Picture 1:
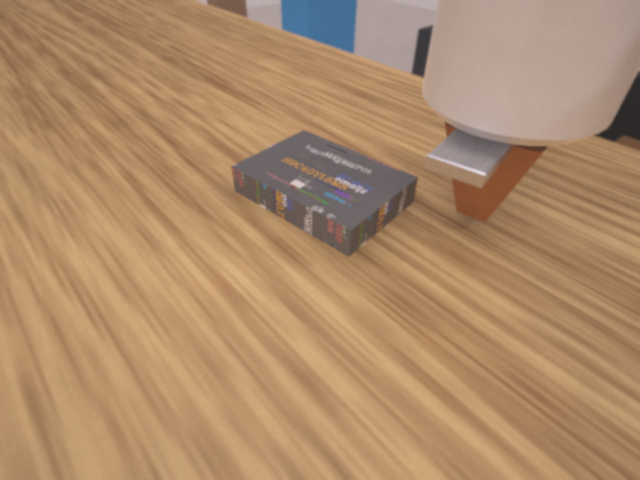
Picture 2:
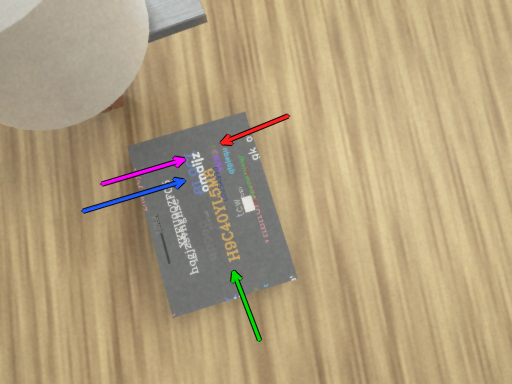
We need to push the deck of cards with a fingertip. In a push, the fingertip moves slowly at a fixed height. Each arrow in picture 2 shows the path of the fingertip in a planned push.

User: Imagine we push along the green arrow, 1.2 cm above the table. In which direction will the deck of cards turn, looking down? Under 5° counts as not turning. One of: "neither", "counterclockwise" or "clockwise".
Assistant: neither
